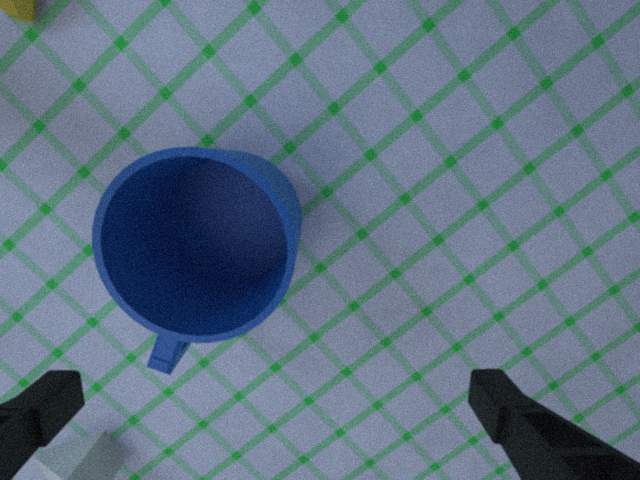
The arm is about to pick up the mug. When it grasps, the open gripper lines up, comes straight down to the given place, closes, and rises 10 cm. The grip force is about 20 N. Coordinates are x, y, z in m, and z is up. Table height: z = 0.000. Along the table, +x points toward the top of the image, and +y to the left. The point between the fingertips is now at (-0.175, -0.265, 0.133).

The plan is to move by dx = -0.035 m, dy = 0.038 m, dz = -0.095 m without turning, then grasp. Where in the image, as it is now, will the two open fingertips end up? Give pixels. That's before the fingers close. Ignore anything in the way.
(128, 338) and (324, 338)

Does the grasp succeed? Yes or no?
Yes
